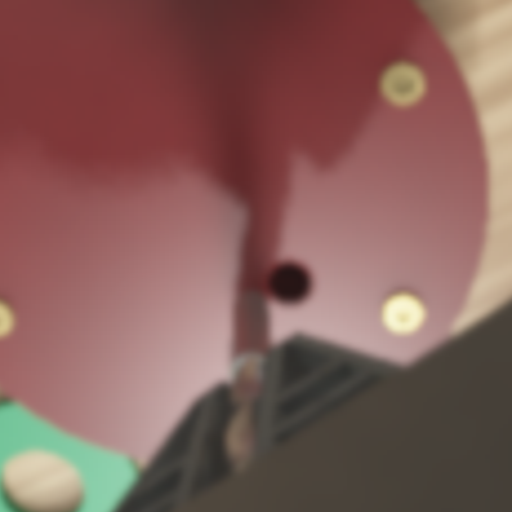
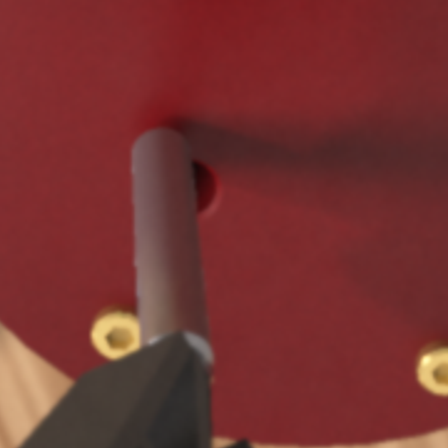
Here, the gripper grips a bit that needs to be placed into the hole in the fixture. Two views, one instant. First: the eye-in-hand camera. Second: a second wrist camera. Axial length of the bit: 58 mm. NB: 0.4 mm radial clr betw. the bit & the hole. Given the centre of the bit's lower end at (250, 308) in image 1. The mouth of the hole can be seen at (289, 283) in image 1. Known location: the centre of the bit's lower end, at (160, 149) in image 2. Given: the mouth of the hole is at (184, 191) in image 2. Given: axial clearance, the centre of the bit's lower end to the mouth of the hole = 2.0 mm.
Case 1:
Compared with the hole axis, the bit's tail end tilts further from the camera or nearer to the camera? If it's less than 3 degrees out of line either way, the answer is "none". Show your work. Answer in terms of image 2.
If it were straight, the bit would be seen about 30° from end-on
It's seen about 35° from end-on
Its tail end leans 35 - 30 = 5° further from the camera, so its leading end points nearer to the camera
Final answer: further

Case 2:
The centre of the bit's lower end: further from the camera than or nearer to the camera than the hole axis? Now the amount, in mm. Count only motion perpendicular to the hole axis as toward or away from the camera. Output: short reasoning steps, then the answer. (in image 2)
Image 2: leading end at (160, 149), hole at (184, 191)
Image 1: leading end at (250, 308), hole at (289, 283)
Let g be the gap along the axis, d the offset away from image 2's camera, and s the offset to the right in image 2
s ≈ -2.2 mm
In image 2 it looks -3.6 mm out along the axis: 0.53 g + 0.85 d + 0.01 s = -3.6
In image 1 it looks -4.8 mm across the axis (right is positive): 0.97 d - 0.24 s = -4.8
Solving: g = 2.1 mm, d = -5.5 mm
Final answer: 5.5 mm nearer

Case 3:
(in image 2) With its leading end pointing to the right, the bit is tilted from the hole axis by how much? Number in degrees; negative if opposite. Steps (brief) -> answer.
Leading end at (160, 149)
20 mm back along its center line: (172, 305)
If it were straight, that would be at (158, 288)
The difference has a component of 13.7 px to the right
At about 13.22 px/mm, that's 13.7 / 13.22 = 1.0 mm
Its tail end leans asin(1.0 / 20) = 3° that way, so its leading end points to the left
Final answer: -3
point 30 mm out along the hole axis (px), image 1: (281, 374)
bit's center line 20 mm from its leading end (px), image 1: (251, 359)
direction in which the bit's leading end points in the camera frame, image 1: [0.03, -0.34, 0.94]
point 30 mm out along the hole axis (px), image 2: (188, 425)
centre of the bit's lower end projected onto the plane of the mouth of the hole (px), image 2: (161, 138)
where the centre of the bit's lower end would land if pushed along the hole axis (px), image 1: (251, 303)

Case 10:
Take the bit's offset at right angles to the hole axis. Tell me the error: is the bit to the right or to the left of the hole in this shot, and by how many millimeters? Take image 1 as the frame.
To the left, 4.7 millimeters

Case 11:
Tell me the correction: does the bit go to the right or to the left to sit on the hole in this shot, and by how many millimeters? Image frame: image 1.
To the right, 4.7 millimeters

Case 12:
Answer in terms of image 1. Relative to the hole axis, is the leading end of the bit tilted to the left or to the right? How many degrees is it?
3 degrees left

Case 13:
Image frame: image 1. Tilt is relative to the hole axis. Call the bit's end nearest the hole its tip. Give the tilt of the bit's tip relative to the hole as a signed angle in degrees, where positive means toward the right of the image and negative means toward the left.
-3°
